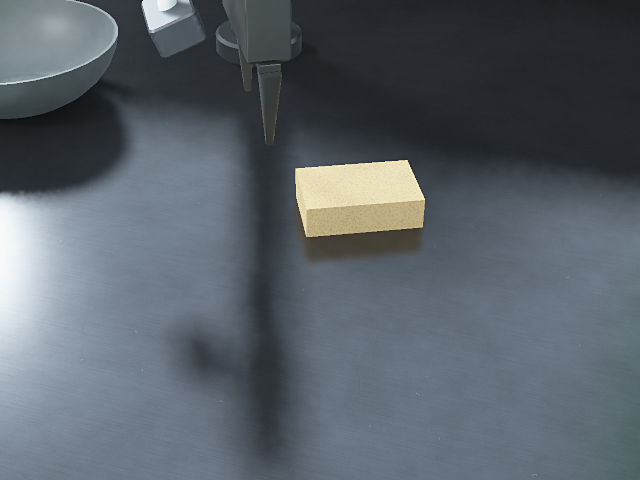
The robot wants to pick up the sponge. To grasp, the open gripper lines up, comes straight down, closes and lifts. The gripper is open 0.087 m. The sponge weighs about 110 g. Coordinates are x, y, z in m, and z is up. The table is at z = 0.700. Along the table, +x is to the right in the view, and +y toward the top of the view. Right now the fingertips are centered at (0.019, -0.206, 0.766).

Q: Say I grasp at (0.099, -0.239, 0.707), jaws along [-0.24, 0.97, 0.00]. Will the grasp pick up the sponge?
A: Yes
